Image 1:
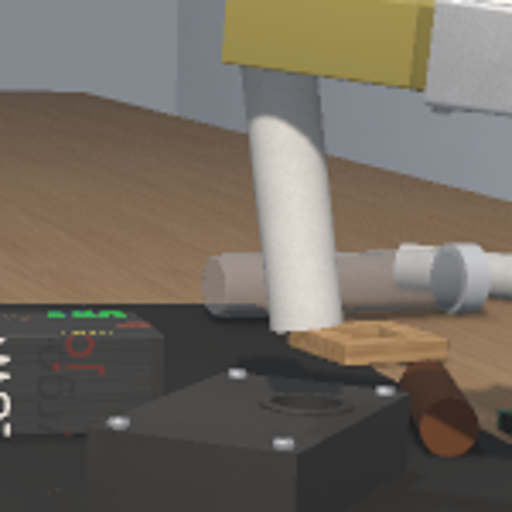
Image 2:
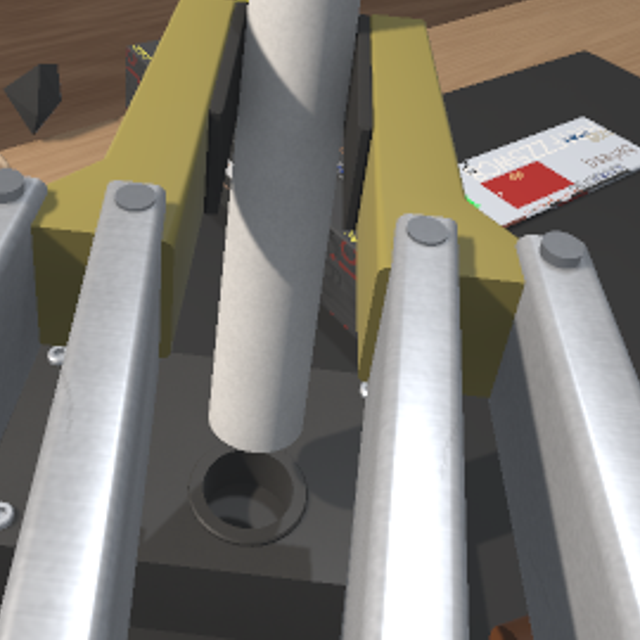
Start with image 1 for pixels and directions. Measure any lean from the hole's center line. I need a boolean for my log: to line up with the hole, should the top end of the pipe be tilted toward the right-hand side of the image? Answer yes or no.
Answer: yes
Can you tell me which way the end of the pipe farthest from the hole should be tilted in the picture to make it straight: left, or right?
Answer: Right
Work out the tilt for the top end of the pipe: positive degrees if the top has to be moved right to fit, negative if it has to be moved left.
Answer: +9°
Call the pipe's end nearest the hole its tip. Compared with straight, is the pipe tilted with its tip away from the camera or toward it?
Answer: It's tilted with its tip toward the camera.
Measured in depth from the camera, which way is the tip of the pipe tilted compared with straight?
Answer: Toward the camera
